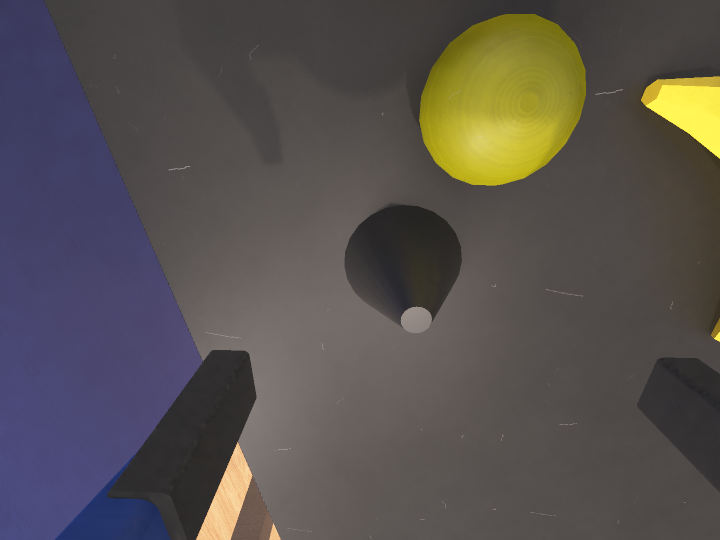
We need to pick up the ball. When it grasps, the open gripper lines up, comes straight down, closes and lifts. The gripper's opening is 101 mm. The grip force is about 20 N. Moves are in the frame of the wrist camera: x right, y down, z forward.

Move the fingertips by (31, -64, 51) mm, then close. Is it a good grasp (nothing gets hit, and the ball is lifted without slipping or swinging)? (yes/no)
no
